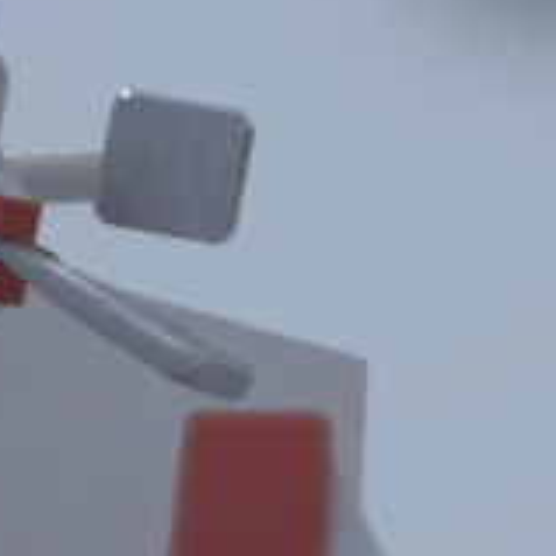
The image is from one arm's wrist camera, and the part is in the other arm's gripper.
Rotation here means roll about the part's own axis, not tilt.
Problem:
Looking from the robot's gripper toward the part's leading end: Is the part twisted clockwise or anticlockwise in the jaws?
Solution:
anticlockwise
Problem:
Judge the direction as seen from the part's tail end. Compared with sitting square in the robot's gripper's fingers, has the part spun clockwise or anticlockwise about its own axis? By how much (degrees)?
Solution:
anticlockwise, 9°
